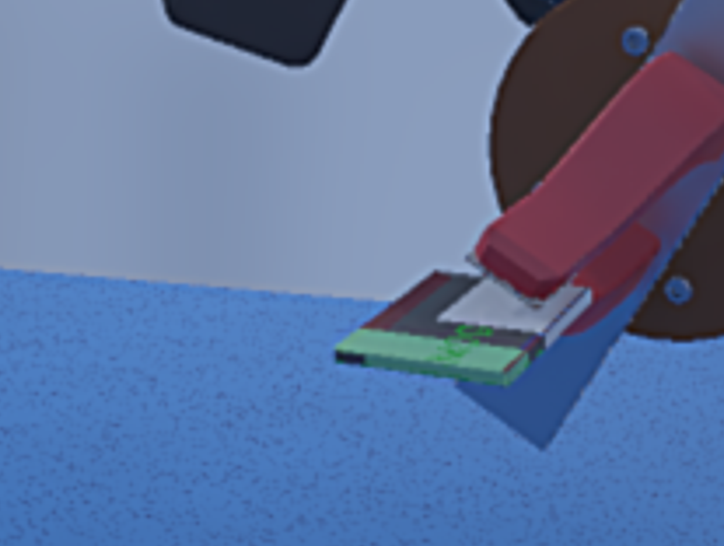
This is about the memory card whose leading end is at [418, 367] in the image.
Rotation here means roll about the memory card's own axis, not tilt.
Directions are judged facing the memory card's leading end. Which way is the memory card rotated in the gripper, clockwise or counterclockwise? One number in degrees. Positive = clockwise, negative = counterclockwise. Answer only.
-31
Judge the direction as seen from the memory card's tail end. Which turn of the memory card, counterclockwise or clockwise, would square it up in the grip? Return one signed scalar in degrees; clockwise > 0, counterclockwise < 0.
-31
